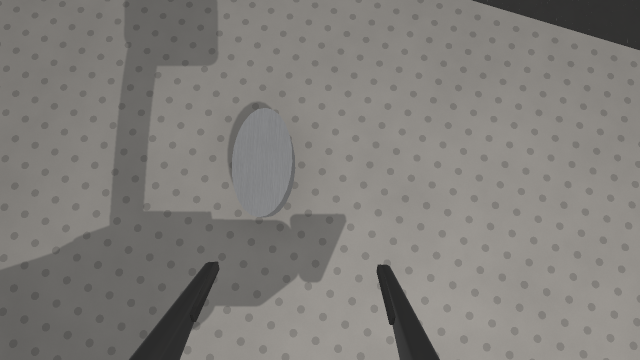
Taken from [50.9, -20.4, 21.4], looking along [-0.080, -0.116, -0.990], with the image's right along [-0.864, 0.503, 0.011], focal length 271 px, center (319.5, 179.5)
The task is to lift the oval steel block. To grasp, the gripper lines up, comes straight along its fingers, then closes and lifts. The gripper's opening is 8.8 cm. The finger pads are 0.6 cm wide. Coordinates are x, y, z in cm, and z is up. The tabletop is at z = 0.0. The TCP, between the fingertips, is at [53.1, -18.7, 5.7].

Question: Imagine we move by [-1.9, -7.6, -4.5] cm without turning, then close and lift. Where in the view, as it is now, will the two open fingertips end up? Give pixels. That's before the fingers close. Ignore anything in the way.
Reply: [216, 152] and [332, 155]

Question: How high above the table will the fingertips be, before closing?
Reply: 1.2 cm

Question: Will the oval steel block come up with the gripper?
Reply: Yes
